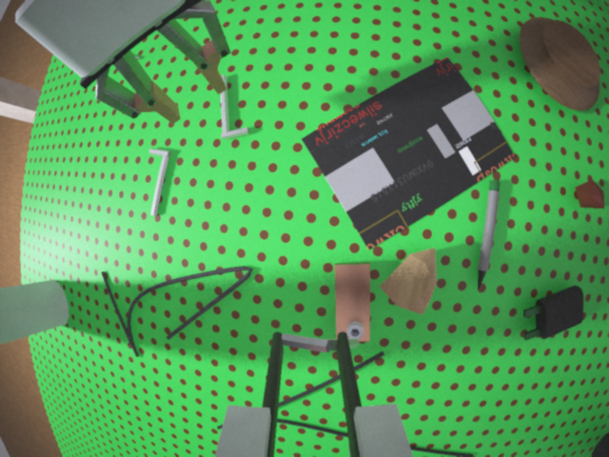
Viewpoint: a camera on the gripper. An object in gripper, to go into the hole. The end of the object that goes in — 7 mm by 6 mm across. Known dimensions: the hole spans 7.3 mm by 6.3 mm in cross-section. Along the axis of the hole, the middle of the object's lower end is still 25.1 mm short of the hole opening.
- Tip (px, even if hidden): (354, 343)
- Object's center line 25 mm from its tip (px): (343, 344)
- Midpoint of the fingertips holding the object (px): (310, 343)
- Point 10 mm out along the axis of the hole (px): (354, 337)
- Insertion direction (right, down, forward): [0.19, -0.03, 0.98]
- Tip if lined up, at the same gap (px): (354, 345)
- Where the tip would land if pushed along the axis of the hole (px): (355, 330)

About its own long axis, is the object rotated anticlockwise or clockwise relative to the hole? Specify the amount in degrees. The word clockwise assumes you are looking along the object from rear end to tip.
Can't tell exactly from this view: somewhere between 28° clockwise and 0°. A closer look or another angle would help.

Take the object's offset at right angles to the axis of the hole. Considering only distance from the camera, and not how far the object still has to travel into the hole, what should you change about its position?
Move it farther from the camera

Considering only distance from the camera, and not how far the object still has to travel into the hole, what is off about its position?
It is too close to the camera

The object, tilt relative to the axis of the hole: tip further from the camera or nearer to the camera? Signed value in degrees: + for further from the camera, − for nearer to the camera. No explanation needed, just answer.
21

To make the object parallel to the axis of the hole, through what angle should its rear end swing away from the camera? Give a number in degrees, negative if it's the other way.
21

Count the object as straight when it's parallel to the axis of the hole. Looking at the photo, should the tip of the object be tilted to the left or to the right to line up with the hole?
To the left.

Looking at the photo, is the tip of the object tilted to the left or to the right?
To the right.
